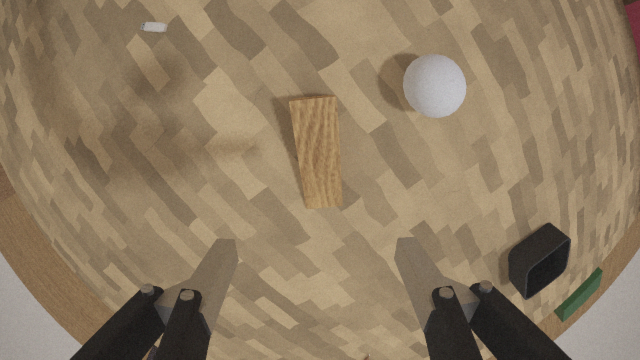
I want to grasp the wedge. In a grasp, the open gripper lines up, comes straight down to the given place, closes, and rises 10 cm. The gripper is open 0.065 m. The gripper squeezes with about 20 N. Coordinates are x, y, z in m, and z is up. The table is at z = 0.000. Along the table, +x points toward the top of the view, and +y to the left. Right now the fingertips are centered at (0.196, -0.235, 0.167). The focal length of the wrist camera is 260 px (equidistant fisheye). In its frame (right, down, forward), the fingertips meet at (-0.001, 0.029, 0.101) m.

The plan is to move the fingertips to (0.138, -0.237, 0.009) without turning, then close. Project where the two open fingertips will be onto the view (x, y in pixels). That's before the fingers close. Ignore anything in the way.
(286, 205) and (348, 205)

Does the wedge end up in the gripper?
No.

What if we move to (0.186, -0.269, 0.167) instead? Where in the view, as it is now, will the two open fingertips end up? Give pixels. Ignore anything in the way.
(318, 269) and (459, 259)

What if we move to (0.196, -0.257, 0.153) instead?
(292, 233) and (430, 228)
